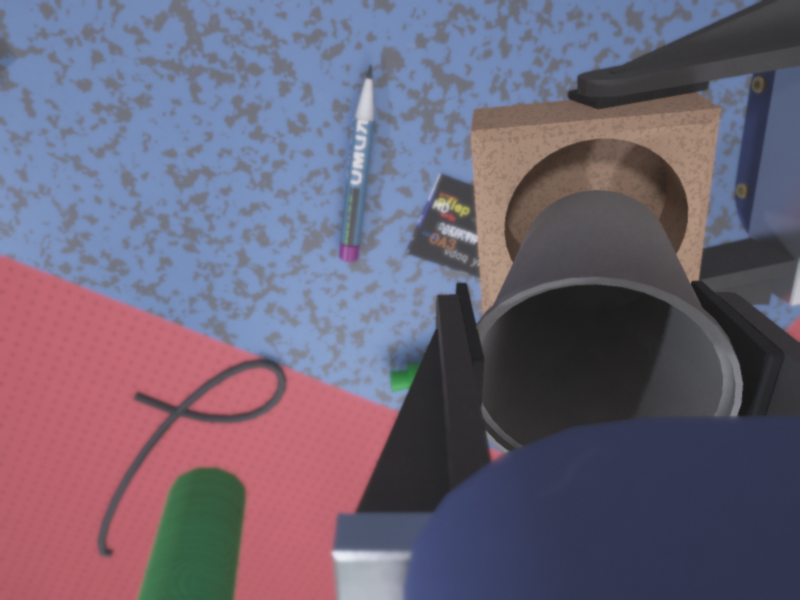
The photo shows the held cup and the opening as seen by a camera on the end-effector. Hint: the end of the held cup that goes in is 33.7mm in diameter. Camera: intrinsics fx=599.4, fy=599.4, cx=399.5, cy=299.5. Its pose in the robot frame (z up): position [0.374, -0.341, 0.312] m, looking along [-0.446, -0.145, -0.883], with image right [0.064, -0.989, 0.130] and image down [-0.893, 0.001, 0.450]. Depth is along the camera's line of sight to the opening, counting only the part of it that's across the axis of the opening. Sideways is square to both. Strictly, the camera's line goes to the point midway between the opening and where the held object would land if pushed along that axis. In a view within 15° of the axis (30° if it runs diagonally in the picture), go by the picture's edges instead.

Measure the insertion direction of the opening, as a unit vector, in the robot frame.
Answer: [0.06, -0.26, -0.96]
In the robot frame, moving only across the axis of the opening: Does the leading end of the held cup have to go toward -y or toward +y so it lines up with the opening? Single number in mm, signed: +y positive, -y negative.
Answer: 1
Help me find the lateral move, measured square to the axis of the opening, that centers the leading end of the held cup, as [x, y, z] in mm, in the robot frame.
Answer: [6.0, 0.8, 0.2]
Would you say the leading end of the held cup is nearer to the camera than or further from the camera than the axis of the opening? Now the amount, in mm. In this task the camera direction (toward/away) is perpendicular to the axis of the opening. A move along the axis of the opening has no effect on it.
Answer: Further, 6 mm
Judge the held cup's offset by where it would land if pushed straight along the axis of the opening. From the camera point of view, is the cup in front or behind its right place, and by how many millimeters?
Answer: Behind, 6 mm
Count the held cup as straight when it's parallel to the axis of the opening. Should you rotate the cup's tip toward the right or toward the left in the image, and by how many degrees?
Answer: Toward the left, 8°
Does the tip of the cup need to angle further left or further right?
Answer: Further left
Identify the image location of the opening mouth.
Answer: [593, 226]
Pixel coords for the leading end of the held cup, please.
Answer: [593, 254]
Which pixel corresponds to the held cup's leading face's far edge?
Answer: [612, 309]
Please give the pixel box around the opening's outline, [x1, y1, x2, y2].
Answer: [504, 138, 688, 303]
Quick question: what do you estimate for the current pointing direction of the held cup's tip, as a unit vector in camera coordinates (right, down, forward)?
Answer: [0.27, -0.53, 0.81]
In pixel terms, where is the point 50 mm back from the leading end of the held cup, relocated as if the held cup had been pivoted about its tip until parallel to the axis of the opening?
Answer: [634, 377]
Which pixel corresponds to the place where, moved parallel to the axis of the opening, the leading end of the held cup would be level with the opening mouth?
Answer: [591, 249]
